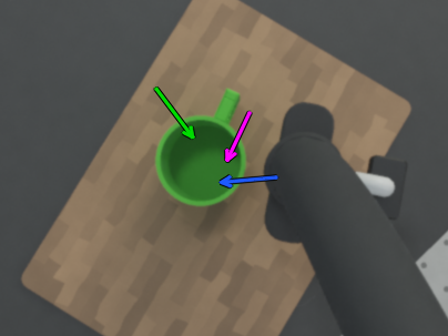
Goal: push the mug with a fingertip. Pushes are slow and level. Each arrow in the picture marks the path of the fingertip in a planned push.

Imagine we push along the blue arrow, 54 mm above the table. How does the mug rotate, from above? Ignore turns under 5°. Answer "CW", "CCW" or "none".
CW
